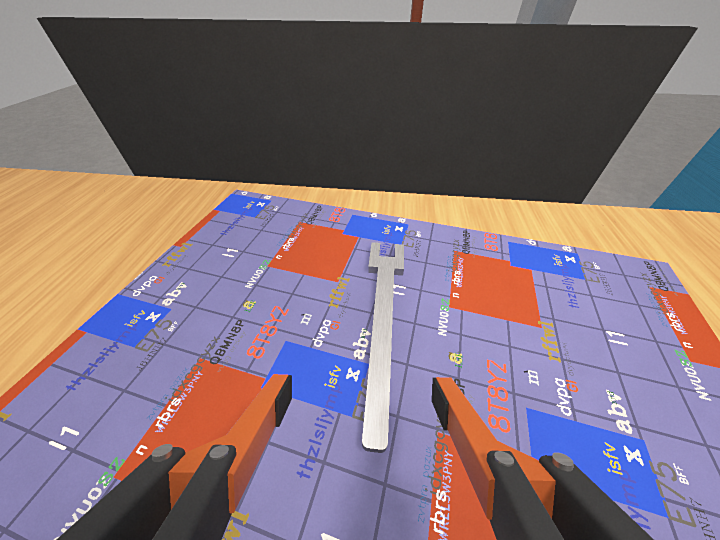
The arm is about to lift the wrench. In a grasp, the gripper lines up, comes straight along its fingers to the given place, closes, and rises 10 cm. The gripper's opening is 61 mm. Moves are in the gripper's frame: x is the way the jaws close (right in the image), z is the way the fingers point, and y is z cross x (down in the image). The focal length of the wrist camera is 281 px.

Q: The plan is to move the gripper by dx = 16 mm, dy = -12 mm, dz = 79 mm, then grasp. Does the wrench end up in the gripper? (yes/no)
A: yes

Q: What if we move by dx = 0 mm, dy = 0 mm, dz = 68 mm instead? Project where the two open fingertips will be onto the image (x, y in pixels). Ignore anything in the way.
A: (317, 334) and (407, 335)

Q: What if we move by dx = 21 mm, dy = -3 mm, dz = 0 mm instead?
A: (339, 381) and (479, 384)
